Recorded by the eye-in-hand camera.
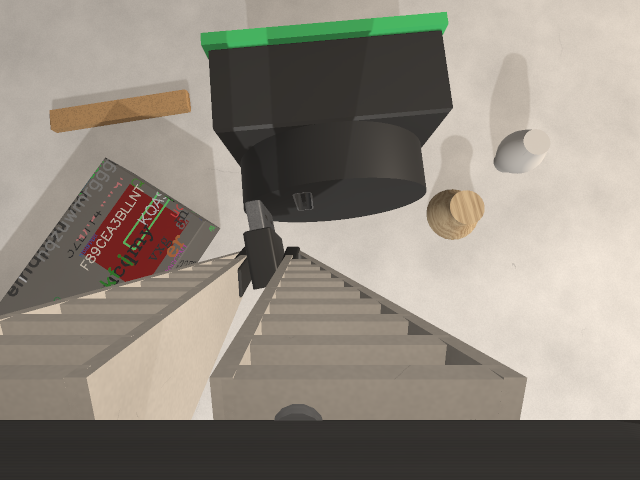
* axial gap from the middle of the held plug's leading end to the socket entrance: 0.004 m
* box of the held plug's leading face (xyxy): [243, 199, 272, 217]
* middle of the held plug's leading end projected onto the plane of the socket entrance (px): (259, 200)
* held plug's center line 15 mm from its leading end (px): (266, 246)
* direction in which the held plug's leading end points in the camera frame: [-0.20, -0.97, 0.11]

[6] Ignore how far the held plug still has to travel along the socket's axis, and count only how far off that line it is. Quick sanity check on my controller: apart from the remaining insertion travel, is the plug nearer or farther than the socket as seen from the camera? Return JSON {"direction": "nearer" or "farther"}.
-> {"direction": "nearer"}

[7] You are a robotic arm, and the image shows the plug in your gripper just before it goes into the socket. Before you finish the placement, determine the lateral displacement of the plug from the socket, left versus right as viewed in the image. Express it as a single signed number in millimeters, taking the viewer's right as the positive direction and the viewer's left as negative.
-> -18 mm

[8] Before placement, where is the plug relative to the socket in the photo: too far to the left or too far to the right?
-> It's too far to the left.
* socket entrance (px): (304, 202)

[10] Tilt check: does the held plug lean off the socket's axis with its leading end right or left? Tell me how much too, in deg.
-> 6° left

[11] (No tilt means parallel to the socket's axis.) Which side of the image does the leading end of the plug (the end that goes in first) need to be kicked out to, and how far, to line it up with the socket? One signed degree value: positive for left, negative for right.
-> -6°
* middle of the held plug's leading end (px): (259, 209)
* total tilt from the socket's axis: 6°
